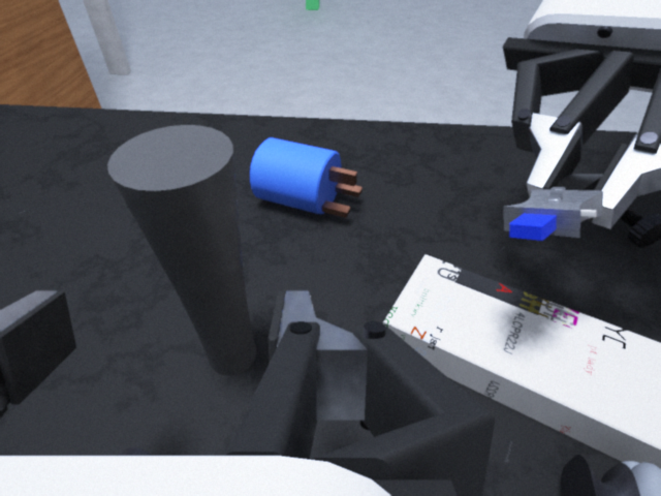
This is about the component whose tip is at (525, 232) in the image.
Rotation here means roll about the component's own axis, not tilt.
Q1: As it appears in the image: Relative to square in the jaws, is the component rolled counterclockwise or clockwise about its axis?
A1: Counterclockwise
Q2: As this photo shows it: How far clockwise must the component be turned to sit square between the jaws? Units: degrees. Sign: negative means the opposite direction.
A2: 16
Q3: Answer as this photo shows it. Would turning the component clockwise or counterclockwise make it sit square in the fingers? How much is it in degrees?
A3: 16° clockwise
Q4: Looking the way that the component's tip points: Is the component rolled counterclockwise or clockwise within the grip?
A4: Clockwise
